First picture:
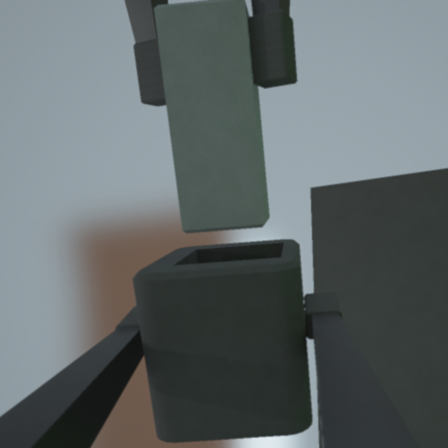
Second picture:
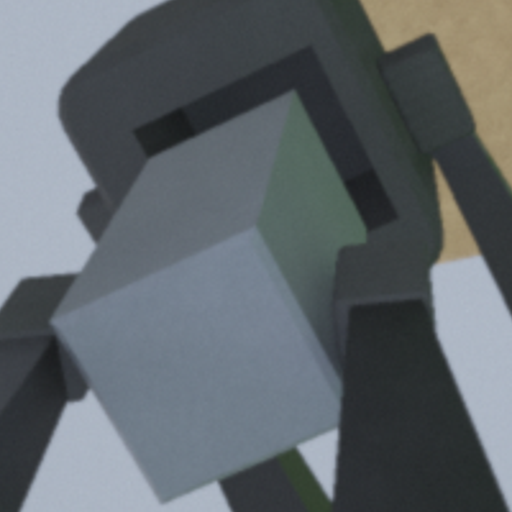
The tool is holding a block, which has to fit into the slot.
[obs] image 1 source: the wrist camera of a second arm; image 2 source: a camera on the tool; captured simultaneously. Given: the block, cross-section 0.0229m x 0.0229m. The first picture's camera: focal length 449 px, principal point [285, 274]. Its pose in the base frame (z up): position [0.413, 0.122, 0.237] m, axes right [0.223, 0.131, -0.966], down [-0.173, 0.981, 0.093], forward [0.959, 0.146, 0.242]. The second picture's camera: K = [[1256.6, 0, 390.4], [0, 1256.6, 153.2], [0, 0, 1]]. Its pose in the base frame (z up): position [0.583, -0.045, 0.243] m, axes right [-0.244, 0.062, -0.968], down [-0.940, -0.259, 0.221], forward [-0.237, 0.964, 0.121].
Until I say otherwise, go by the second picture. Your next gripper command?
It's lined up and straight, so push it straight in.

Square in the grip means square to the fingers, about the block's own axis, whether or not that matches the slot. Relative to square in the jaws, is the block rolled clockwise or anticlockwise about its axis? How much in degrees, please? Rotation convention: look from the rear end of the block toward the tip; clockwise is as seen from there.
20 degrees anticlockwise
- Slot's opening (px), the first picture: [234, 252]
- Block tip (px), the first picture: [229, 226]
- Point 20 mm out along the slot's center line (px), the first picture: [226, 185]
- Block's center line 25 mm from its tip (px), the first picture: [220, 140]
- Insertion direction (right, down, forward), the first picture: [0.08, 0.98, 0.20]
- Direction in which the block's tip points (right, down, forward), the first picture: [0.08, 0.98, 0.20]
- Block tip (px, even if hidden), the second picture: [259, 192]
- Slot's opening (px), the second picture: [267, 174]
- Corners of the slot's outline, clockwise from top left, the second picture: [131, 130], [311, 44], [399, 218], [225, 297]
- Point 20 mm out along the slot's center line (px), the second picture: [254, 219]
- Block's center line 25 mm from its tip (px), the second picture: [240, 255]
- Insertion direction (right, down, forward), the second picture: [-0.01, -0.28, 0.96]
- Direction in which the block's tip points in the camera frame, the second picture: [-0.01, -0.28, 0.96]
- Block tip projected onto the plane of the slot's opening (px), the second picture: [264, 175]
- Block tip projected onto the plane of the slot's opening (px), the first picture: [232, 253]
